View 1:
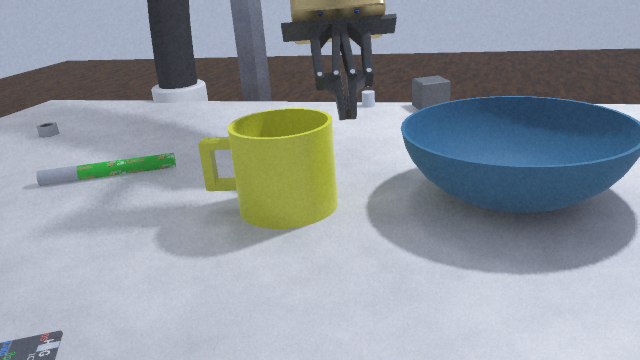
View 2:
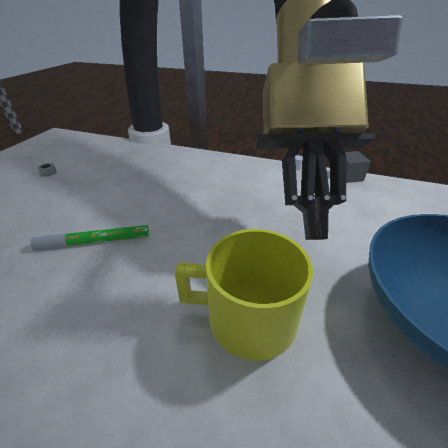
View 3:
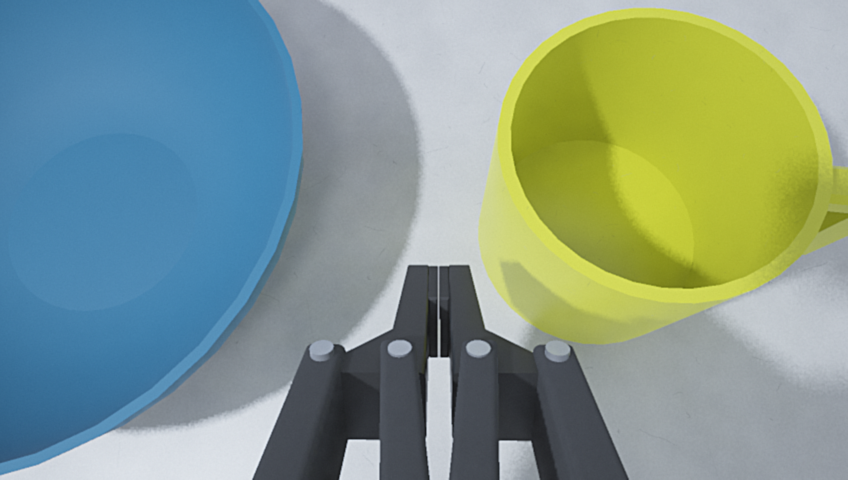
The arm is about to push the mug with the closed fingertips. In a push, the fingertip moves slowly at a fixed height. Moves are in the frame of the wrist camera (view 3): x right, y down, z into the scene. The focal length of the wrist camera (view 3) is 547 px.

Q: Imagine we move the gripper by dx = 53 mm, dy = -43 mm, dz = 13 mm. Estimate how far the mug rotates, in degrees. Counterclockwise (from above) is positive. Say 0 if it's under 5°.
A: -21

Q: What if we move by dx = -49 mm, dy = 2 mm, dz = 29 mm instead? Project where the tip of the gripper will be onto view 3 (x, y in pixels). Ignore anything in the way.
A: (282, 292)

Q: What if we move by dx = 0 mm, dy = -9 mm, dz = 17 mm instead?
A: (437, 258)

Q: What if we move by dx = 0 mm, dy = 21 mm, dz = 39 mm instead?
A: (435, 346)

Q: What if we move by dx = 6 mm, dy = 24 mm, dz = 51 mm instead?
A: (452, 347)
